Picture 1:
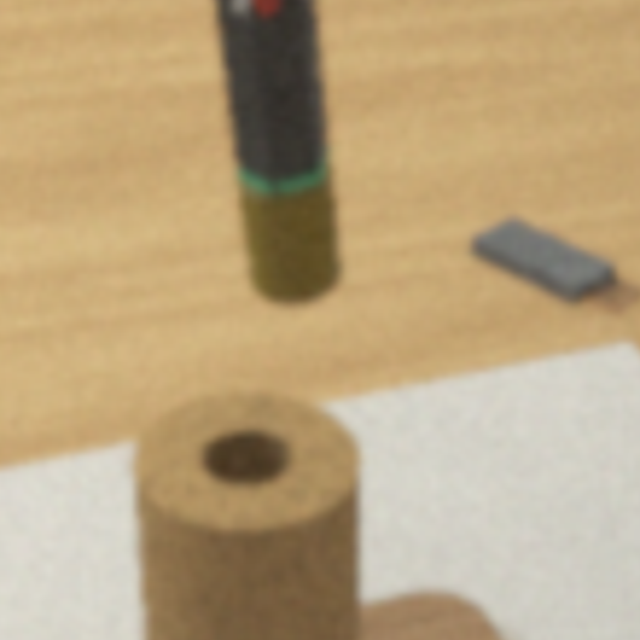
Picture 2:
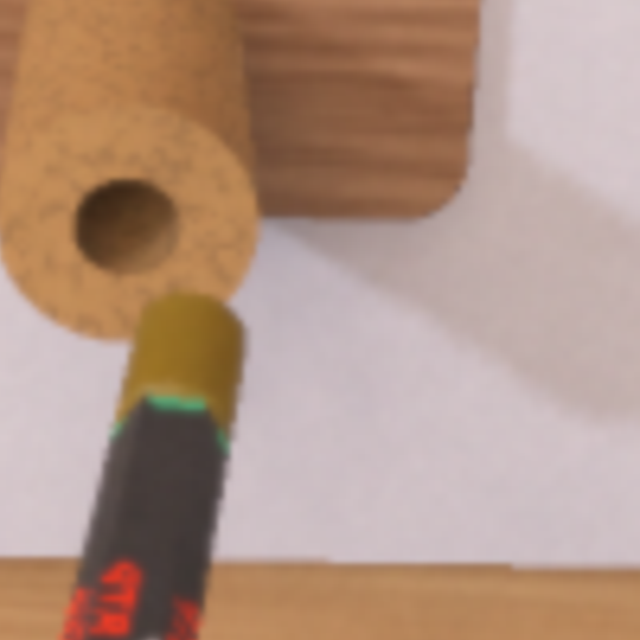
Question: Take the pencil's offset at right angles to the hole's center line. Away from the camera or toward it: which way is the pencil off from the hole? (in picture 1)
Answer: away

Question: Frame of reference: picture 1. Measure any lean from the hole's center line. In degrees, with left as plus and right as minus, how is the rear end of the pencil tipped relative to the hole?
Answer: +4.6°

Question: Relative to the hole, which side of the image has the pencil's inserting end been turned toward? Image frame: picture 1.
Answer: Right

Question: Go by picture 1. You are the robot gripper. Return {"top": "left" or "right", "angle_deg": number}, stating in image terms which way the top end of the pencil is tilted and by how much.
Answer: {"top": "left", "angle_deg": 4.6}

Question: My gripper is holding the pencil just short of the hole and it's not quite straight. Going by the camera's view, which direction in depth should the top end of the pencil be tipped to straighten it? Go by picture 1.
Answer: Away from the camera

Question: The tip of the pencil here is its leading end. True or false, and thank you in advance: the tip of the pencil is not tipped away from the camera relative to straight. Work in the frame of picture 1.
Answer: False

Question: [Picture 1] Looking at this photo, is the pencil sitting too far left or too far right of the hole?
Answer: It's sitting too far right.

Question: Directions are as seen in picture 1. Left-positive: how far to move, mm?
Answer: 4.8 mm

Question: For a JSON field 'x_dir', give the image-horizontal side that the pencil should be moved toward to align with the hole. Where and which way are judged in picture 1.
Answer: left
